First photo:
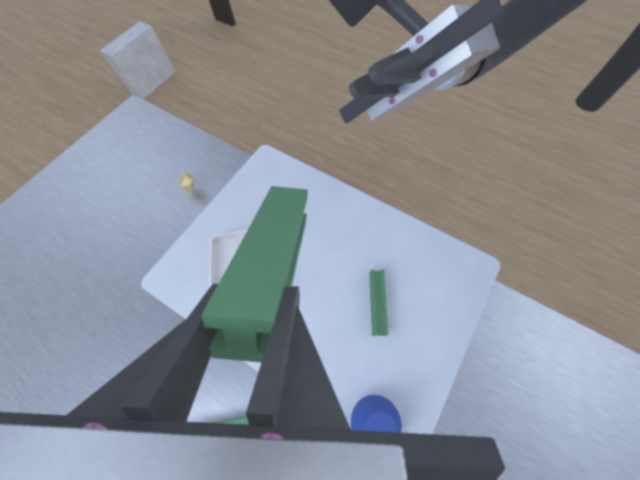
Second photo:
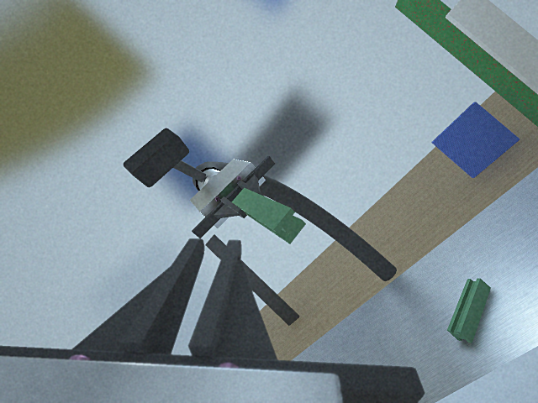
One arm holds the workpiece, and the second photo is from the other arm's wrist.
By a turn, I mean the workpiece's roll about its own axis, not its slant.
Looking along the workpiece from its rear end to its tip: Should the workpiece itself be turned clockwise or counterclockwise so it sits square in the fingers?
counterclockwise

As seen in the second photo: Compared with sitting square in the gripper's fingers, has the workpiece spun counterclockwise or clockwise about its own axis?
counterclockwise
